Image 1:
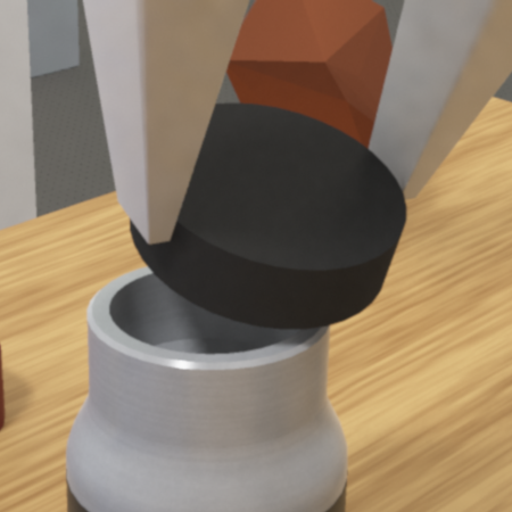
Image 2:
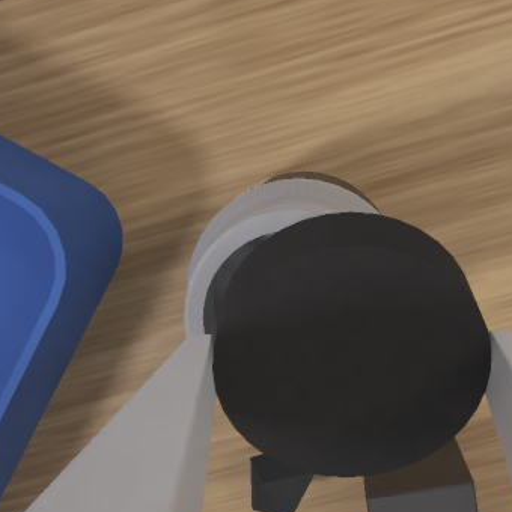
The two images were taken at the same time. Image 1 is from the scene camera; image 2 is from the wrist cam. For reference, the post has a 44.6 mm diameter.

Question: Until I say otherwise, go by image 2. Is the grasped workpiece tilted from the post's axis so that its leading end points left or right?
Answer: left
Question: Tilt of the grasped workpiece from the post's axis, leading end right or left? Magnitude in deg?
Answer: 3° left
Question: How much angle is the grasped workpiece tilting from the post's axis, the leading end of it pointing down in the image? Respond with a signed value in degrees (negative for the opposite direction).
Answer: -18
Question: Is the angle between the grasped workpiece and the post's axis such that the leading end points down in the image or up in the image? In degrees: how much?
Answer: 18° up
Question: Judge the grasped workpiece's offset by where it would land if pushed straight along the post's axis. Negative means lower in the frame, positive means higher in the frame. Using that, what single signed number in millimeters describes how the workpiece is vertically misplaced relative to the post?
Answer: +0.7 mm
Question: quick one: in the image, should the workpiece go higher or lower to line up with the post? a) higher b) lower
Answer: b
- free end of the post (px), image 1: (209, 307)
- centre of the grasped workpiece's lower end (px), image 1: (259, 241)
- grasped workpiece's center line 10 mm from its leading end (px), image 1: (271, 198)
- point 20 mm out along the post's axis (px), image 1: (211, 205)
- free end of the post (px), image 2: (292, 320)
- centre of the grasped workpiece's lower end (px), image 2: (346, 329)
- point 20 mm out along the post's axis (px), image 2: (287, 345)
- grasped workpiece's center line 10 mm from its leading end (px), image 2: (350, 358)
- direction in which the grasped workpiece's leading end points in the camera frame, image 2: [-0.01, -0.48, 0.88]
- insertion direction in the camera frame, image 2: [0.03, -0.18, 0.98]
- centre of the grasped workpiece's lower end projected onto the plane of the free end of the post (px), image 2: (345, 316)
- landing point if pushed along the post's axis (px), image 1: (257, 294)
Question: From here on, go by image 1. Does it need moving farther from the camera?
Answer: No.
